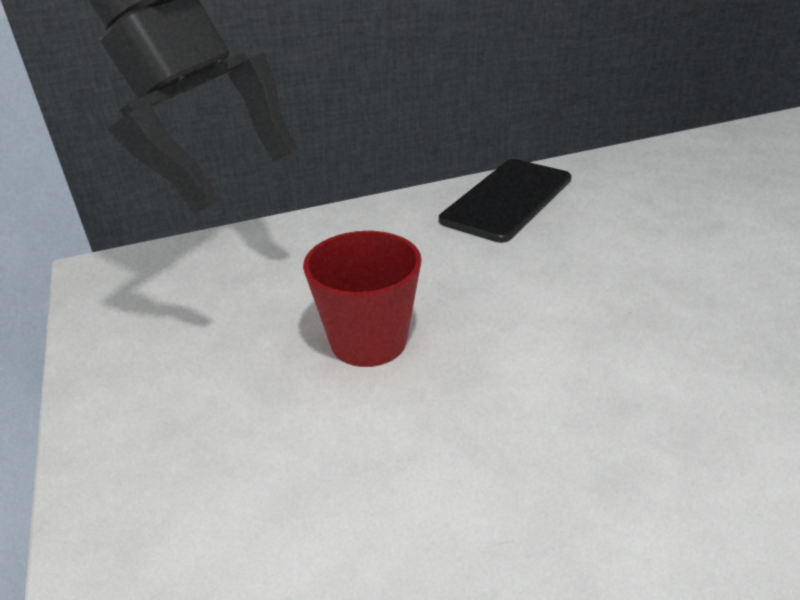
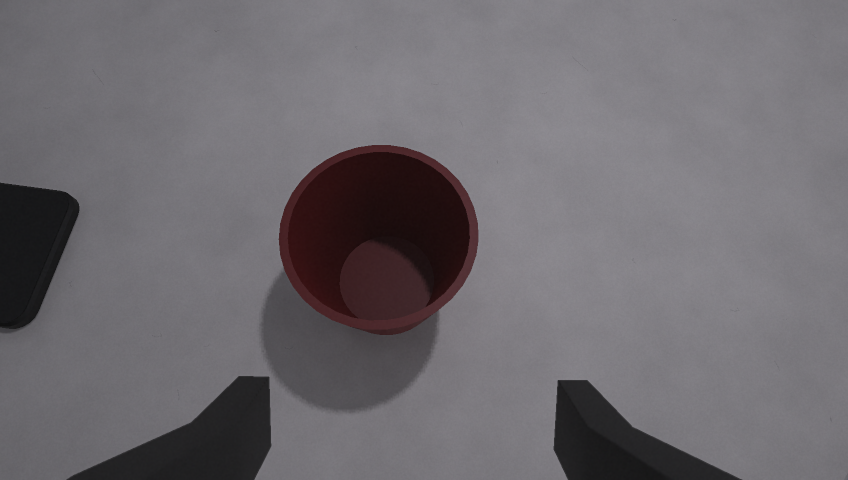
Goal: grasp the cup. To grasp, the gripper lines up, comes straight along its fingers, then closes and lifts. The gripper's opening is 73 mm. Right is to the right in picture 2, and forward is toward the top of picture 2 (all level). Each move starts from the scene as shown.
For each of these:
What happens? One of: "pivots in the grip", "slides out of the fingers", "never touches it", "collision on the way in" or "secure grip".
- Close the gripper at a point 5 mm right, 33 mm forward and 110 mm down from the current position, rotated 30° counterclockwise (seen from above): never touches it
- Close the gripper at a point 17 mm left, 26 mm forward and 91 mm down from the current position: never touches it
